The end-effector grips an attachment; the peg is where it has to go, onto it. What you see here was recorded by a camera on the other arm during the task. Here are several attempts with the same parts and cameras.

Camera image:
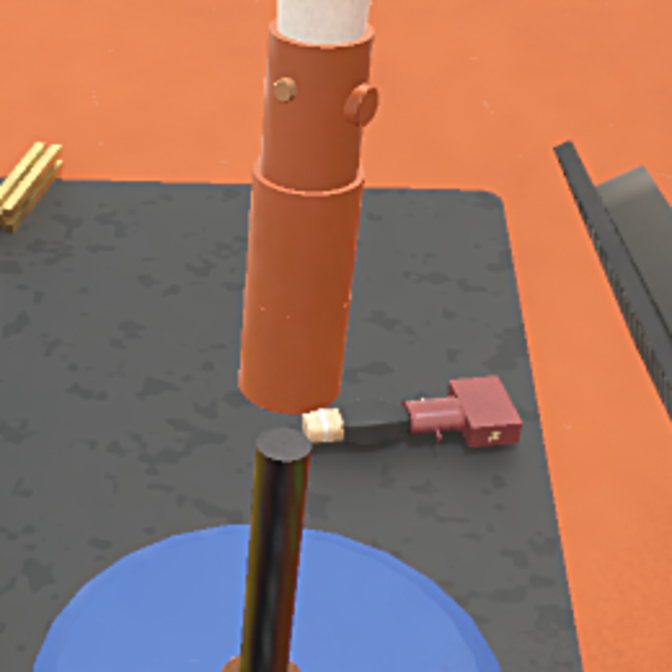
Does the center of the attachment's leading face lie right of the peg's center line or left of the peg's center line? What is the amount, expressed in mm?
0 mm
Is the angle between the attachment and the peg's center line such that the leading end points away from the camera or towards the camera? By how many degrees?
0 degrees
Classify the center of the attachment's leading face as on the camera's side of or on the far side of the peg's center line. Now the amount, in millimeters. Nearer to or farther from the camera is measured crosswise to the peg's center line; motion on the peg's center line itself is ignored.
0 mm
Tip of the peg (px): (283, 444)

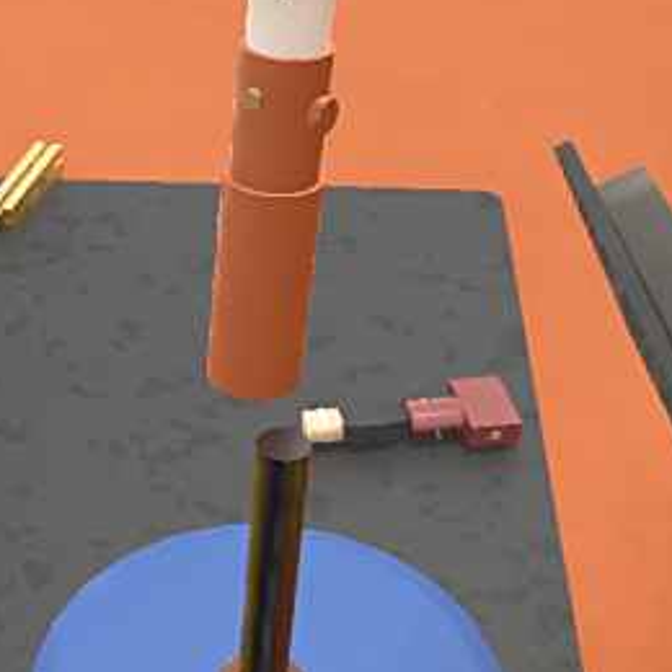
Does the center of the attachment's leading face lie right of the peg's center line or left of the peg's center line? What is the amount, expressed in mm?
4 mm left
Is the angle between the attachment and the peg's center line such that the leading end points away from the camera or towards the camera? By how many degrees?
1 degree towards
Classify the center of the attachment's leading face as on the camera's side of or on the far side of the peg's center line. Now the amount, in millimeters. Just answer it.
9 mm to the far side
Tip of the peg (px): (283, 444)

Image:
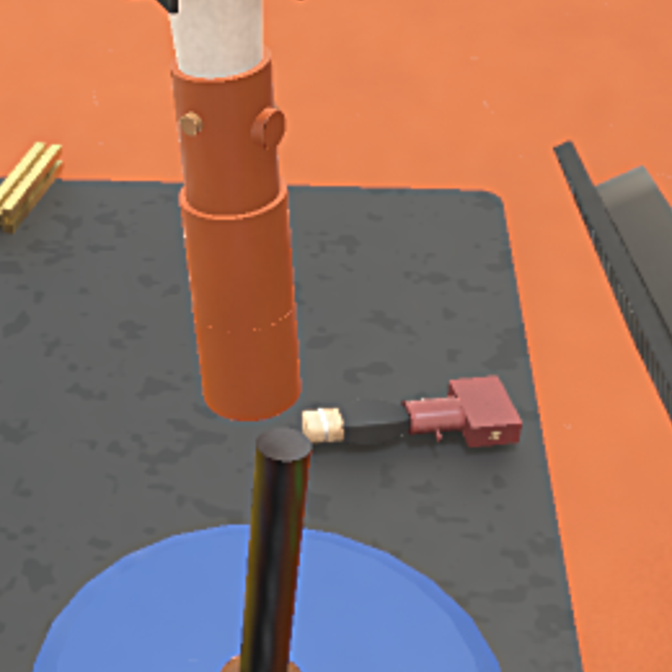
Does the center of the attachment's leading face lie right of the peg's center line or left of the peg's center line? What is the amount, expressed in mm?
4 mm left
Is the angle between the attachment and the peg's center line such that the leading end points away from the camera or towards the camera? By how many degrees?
4 degrees away
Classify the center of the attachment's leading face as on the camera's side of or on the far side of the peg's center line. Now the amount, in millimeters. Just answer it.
3 mm to the far side
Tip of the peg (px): (283, 444)

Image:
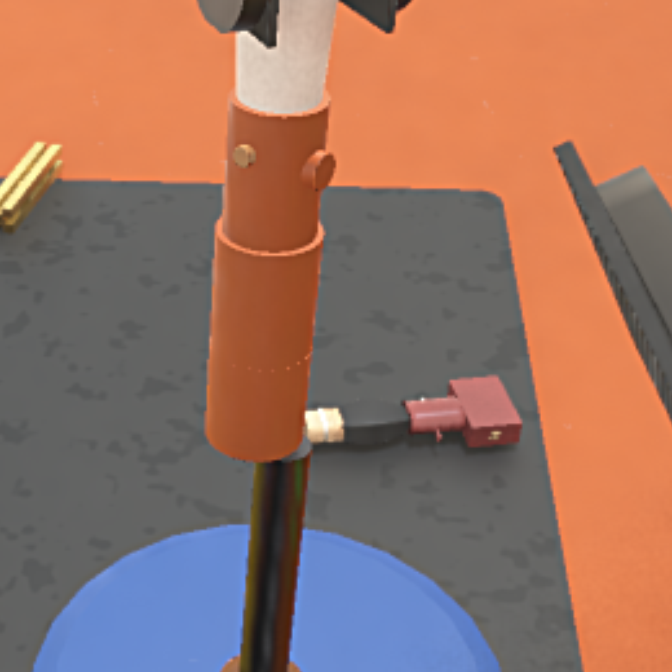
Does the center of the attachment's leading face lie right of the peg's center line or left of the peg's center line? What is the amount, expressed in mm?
3 mm left
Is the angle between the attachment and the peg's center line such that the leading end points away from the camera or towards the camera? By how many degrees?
0 degrees
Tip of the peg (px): (283, 444)

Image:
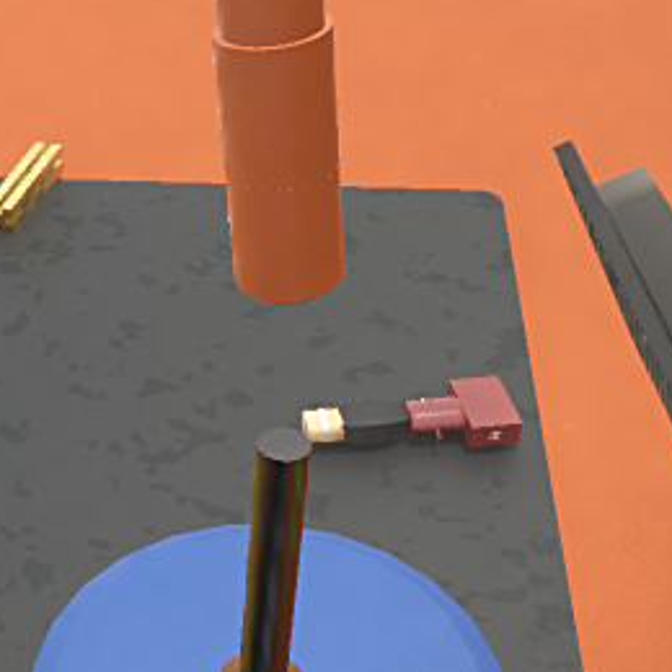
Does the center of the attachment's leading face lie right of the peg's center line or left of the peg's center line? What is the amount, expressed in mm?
1 mm left
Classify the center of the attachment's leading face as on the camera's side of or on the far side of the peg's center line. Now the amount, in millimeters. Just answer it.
3 mm to the camera's side
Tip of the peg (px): (283, 444)

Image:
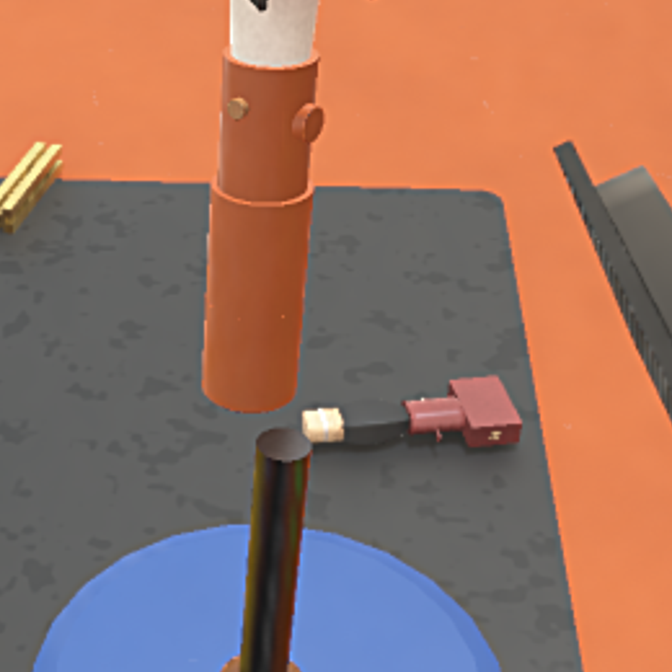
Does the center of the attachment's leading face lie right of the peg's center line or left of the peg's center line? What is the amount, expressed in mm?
5 mm left
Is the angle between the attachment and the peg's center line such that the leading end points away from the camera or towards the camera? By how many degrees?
2 degrees towards
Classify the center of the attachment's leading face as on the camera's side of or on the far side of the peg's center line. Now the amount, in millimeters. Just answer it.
8 mm to the far side
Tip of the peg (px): (283, 444)
